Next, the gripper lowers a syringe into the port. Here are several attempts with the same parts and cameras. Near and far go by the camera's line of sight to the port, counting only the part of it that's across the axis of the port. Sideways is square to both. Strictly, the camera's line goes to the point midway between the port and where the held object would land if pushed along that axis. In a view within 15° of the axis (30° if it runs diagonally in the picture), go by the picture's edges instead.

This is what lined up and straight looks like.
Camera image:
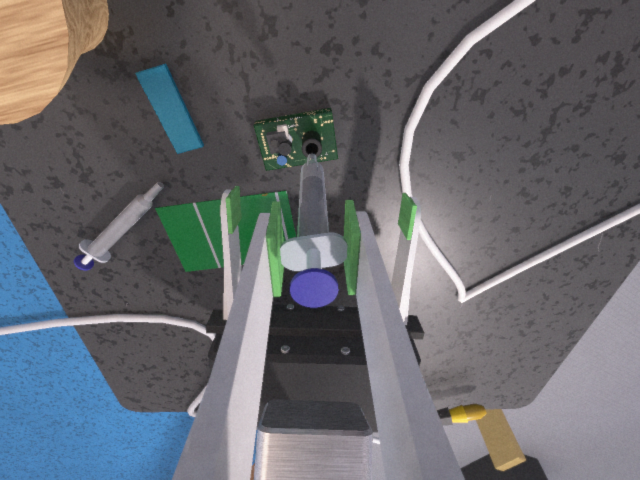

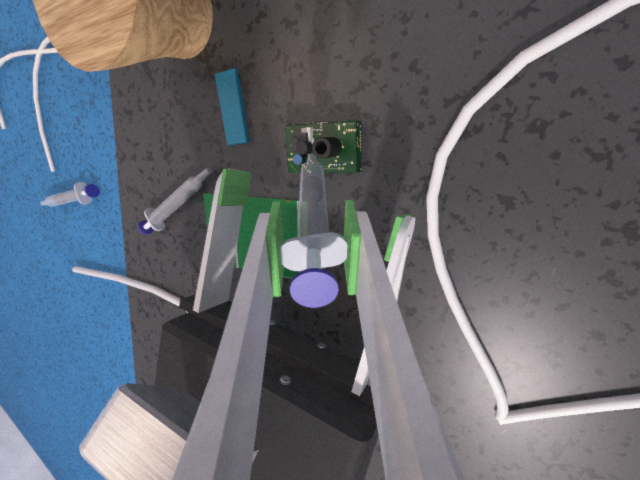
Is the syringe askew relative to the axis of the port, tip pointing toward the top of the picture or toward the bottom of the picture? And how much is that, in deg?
19.7° up
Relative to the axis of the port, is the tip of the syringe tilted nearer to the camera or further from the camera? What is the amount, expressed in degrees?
25.8° further

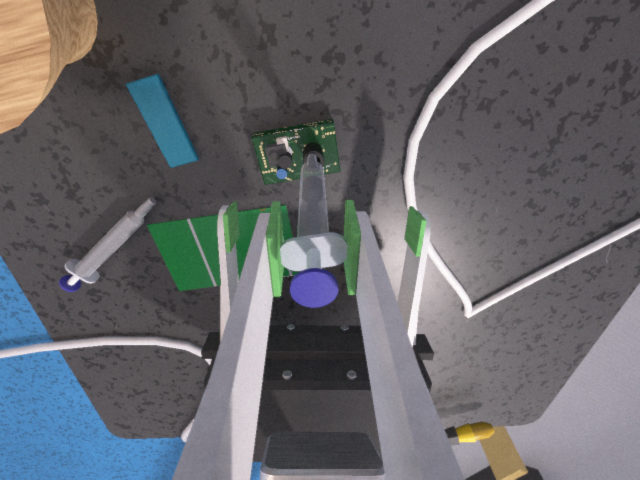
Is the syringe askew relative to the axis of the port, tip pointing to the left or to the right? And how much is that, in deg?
1.5° right
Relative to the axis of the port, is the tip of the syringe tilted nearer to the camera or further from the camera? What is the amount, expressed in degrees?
1.7° nearer

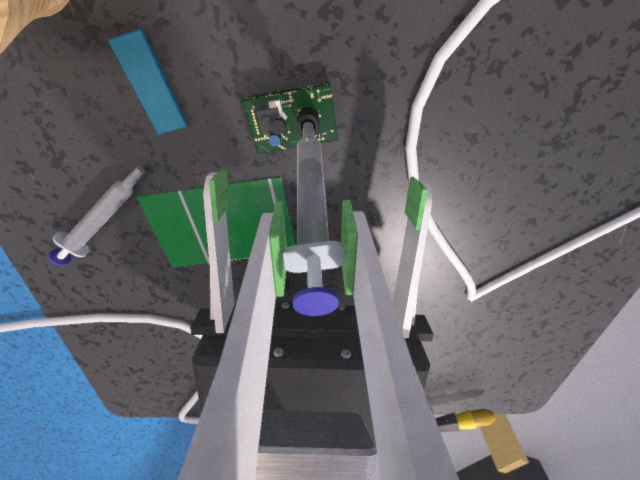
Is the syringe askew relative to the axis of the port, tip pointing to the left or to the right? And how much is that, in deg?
1.7° left
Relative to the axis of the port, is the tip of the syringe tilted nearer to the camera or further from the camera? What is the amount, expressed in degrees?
13.5° nearer

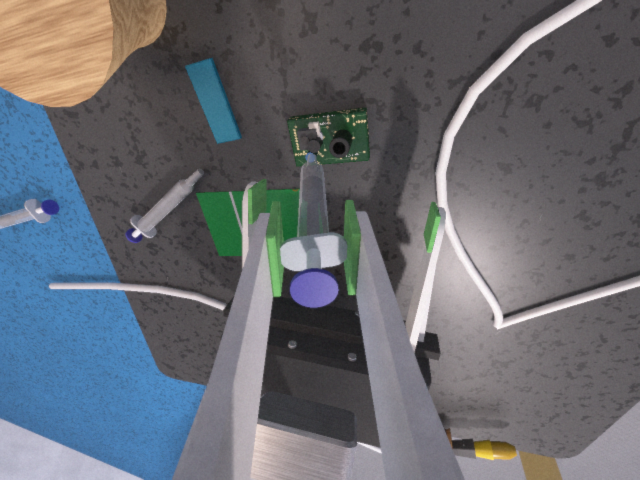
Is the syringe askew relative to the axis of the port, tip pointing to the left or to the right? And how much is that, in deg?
11.1° left
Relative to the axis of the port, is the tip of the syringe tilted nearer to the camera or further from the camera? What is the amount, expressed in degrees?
5.4° further

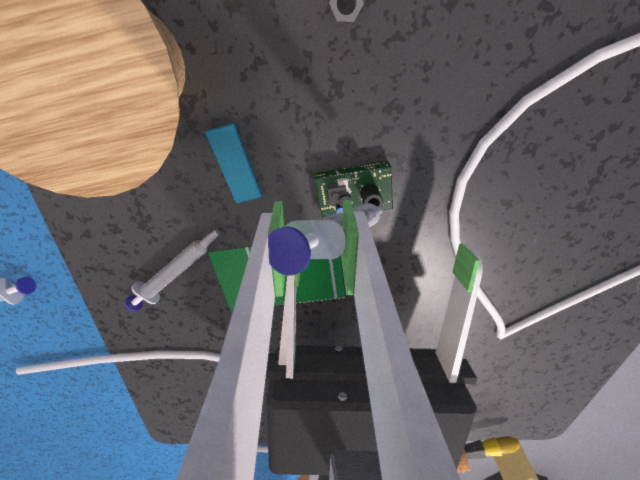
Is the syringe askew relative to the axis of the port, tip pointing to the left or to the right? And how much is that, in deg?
15.3° right
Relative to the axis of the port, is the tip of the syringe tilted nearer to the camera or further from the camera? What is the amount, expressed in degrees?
28.9° further

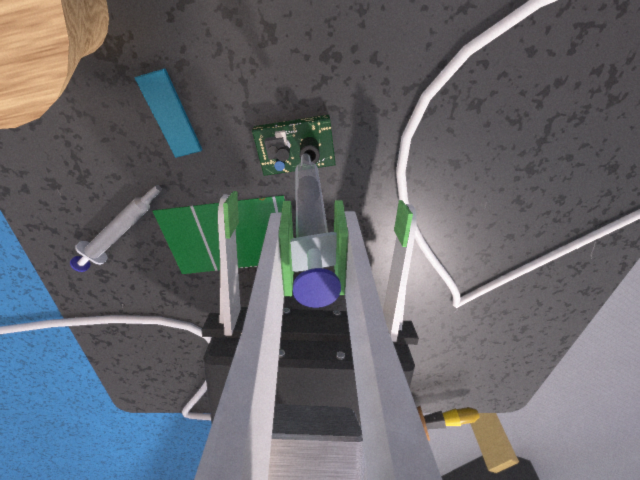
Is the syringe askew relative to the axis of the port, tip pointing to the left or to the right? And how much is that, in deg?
2.4° left
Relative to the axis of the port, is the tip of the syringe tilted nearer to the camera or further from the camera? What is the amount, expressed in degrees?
0.0°

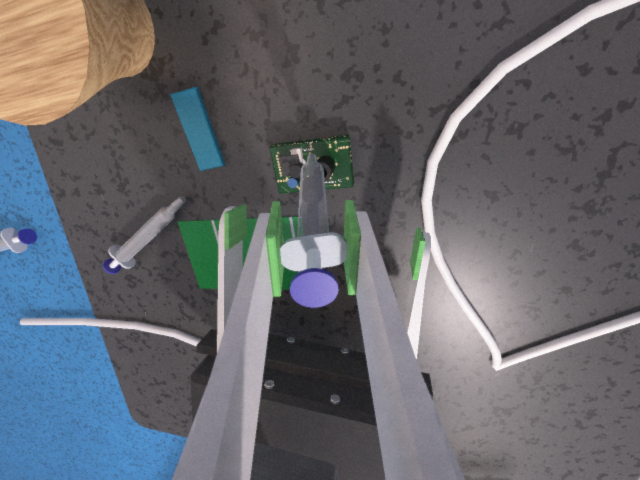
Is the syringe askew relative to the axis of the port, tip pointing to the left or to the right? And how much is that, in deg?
12.1° left
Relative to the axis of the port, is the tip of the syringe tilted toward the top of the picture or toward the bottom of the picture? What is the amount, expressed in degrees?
7.6° up
